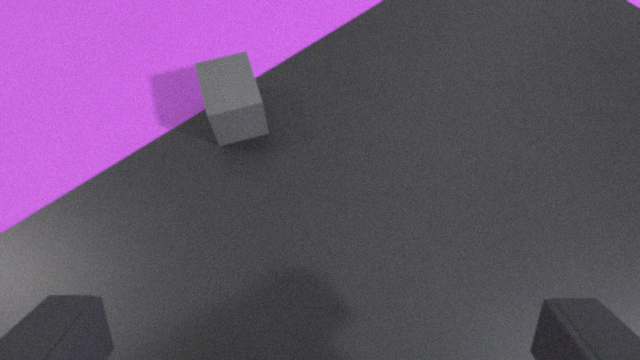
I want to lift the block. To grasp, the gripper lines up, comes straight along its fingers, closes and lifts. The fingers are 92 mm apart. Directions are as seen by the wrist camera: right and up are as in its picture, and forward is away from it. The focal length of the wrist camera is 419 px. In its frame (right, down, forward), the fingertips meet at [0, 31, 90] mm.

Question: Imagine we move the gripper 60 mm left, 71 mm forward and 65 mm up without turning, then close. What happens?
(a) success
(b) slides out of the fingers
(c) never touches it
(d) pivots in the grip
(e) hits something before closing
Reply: a

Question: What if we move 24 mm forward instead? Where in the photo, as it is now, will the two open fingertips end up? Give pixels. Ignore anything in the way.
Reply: [153, 292] and [490, 294]

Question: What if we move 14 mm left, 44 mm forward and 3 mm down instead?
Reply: [132, 286] and [420, 287]

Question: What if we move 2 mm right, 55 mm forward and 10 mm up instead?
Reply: [193, 238] and [458, 239]

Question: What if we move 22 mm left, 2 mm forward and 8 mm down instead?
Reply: [14, 355] and [430, 358]
